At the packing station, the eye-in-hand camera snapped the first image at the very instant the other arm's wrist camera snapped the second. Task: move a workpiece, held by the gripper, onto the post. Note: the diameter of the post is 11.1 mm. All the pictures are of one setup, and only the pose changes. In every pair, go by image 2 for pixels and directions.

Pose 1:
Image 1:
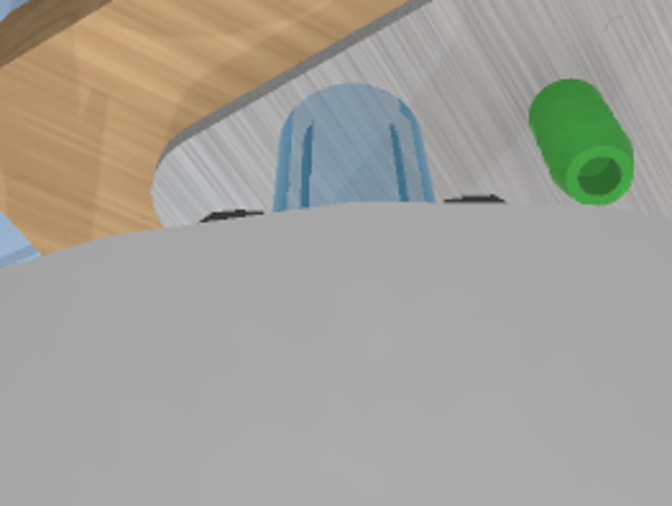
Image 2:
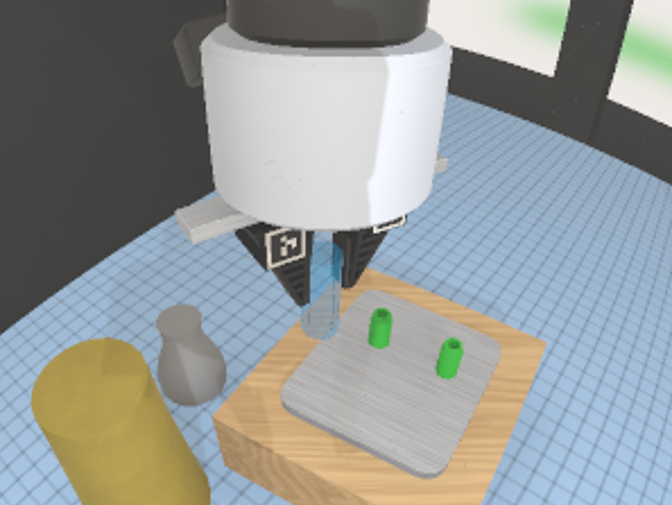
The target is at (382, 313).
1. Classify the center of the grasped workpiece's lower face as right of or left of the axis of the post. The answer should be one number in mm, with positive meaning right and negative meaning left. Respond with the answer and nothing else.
-28
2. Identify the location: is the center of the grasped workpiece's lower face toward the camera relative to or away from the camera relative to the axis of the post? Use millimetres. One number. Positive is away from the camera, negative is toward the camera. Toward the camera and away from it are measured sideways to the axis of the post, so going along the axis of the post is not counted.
-13
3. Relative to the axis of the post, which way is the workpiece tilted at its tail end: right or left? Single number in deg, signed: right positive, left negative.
0
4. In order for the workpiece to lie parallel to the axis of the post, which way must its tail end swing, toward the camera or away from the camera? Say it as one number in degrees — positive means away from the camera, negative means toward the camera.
0
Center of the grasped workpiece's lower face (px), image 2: (320, 326)

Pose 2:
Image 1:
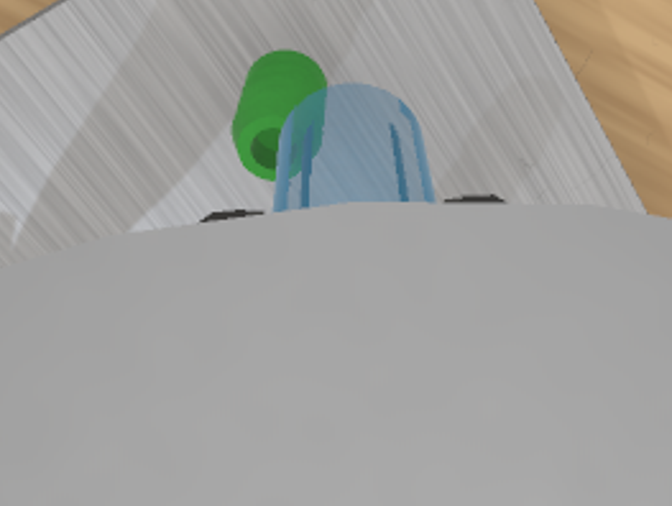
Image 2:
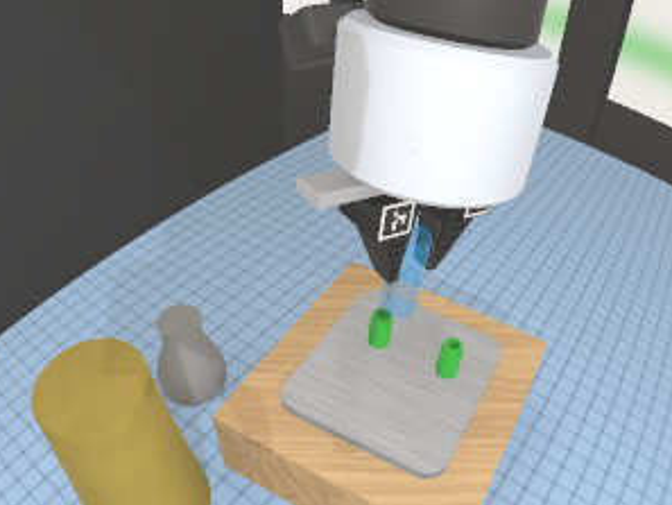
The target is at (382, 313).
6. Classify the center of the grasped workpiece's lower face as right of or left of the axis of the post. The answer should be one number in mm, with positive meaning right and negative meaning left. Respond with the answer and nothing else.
7
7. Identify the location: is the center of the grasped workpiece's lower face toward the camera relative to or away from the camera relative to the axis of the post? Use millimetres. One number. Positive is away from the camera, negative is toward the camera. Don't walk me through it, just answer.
6
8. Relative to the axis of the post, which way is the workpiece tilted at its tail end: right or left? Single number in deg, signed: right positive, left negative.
2
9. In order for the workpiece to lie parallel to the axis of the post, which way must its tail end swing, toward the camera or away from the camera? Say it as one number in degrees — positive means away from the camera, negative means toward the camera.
-2
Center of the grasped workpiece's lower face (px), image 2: (398, 306)

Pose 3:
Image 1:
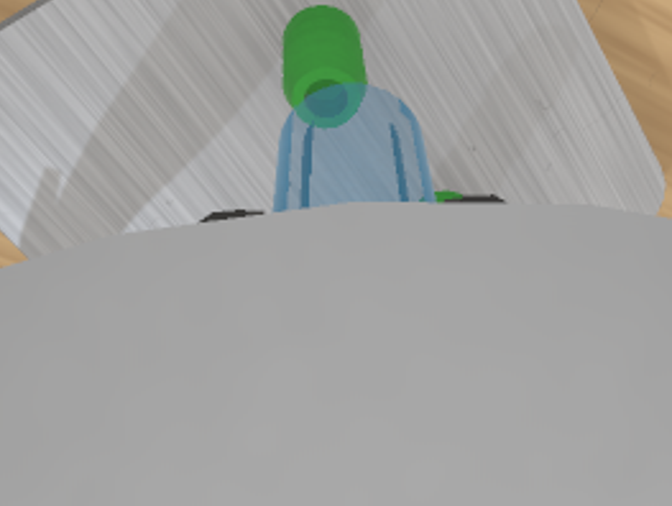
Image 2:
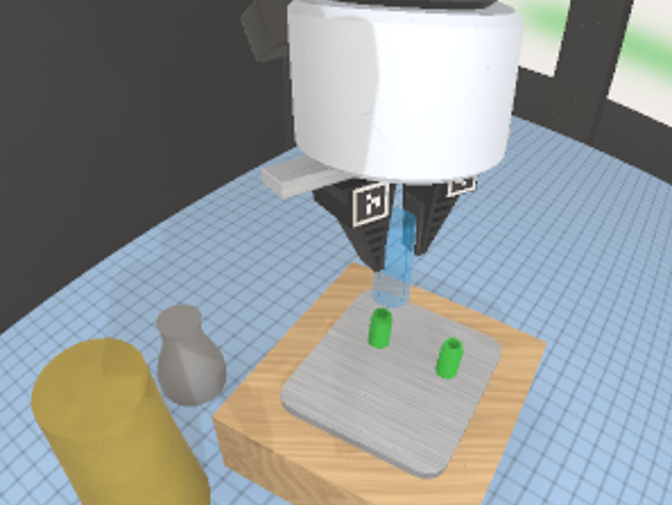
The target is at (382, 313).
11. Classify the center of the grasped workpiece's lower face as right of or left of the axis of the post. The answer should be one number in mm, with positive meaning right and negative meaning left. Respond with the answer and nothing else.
3
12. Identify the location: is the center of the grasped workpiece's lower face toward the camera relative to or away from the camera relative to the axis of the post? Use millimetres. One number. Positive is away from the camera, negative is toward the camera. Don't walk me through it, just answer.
1
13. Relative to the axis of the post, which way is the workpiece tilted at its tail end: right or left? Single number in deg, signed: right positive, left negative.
-3
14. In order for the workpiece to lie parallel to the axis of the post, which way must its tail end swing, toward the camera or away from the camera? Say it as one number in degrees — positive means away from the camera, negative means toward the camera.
-1
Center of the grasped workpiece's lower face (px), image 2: (390, 296)

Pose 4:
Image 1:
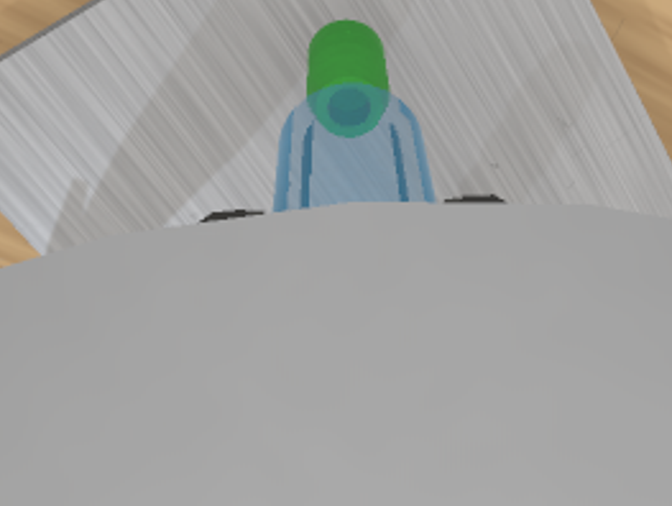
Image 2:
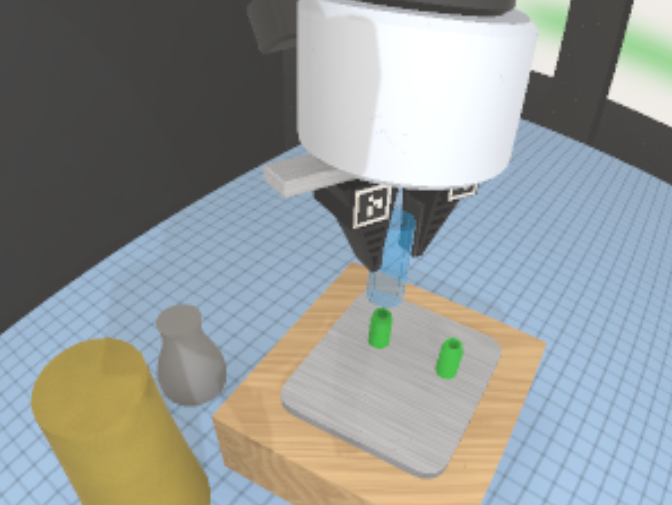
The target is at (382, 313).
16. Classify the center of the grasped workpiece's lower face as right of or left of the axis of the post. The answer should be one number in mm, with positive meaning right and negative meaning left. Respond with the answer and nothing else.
0
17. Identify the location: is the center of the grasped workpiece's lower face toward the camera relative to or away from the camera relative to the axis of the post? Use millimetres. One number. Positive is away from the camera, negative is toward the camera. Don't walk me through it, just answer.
0
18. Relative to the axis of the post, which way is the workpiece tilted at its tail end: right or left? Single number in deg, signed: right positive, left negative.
0
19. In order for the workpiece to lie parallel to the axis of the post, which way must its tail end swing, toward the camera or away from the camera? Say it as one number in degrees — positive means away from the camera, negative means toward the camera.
0
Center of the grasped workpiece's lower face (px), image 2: (384, 295)

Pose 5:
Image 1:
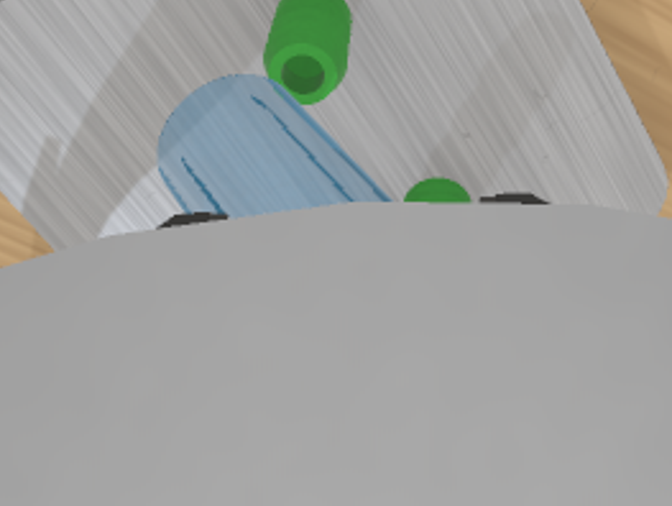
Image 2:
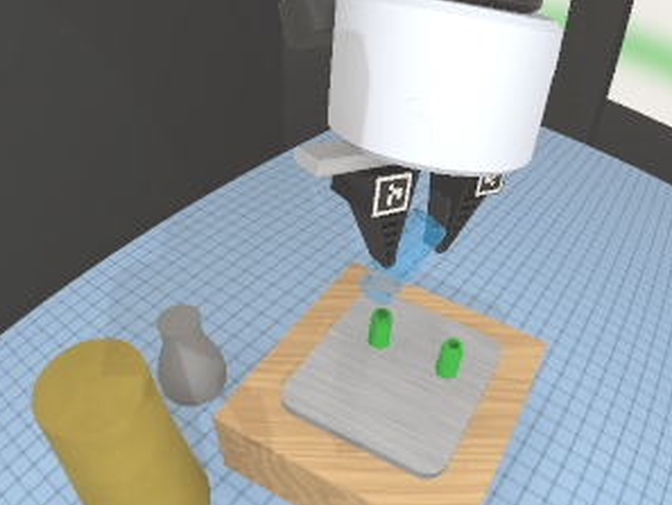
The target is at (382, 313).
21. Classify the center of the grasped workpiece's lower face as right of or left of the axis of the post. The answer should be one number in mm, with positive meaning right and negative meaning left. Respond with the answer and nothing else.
-5
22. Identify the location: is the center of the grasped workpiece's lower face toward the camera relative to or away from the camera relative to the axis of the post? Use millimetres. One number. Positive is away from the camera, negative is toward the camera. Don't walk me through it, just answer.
-5
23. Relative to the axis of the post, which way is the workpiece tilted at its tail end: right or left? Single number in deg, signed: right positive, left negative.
28
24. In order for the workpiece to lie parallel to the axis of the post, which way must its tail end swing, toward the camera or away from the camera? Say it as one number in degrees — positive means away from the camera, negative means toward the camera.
-16
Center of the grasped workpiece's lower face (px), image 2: (373, 293)
